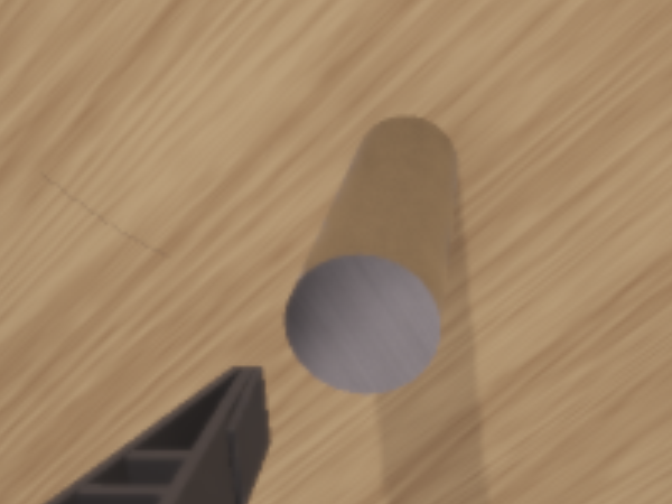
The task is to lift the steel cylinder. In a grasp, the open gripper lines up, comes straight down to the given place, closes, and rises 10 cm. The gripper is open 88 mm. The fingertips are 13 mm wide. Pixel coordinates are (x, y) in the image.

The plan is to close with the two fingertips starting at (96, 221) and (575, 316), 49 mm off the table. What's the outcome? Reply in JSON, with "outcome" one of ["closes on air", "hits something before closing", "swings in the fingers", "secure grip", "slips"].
{"outcome": "secure grip"}
